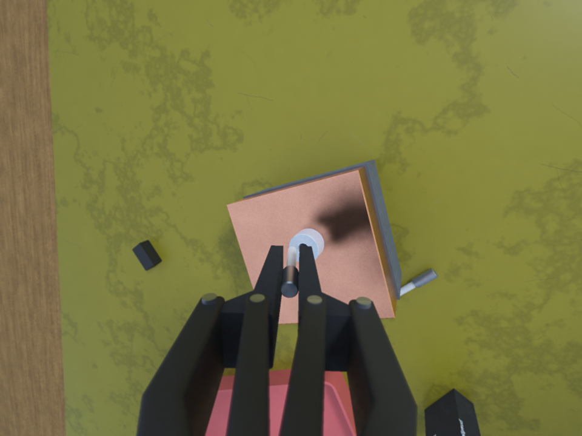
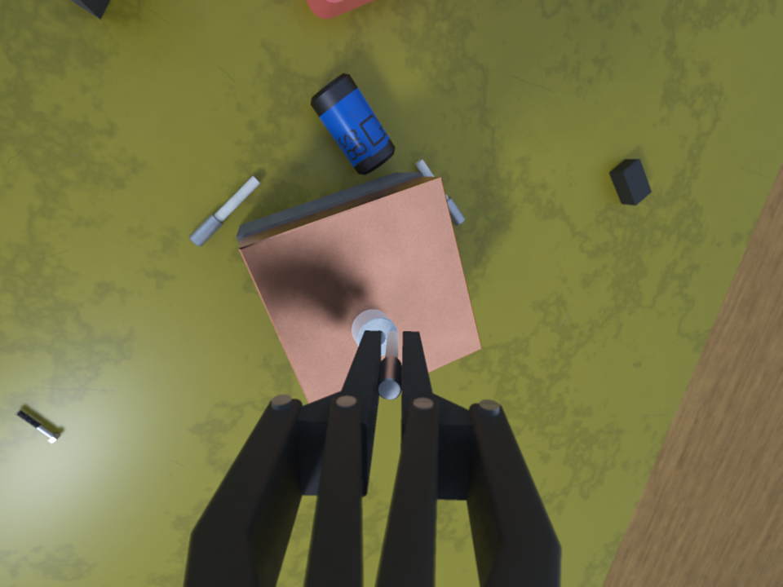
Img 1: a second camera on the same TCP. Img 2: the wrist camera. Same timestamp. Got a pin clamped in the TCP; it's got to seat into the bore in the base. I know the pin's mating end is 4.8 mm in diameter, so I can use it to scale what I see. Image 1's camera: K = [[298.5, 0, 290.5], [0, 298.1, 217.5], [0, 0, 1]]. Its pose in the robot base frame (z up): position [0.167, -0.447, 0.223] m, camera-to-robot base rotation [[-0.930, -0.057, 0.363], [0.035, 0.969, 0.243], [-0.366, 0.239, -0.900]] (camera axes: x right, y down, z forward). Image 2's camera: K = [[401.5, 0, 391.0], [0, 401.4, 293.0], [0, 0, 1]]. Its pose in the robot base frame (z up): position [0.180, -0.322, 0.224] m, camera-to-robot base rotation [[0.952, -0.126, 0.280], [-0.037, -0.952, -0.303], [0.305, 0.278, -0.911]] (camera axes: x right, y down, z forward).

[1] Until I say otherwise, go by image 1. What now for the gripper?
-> Swing the pin's back end 20° left, pivoting on its tip. Shift the pin 5.9 mm right and 0.8 mm up in the image. Then guide it straight in.
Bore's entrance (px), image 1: x=303, y=249
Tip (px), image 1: x=292, y=250
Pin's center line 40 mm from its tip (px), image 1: x=289, y=285
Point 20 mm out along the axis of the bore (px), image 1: x=290, y=262
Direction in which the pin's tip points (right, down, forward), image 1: [0.03, -0.27, 0.96]
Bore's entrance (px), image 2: x=378, y=338
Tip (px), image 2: x=393, y=336
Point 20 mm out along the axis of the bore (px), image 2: x=393, y=358
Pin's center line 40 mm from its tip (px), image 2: x=389, y=383
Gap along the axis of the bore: 1.9 mm
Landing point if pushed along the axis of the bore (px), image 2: x=391, y=334
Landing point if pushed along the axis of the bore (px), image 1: x=293, y=249
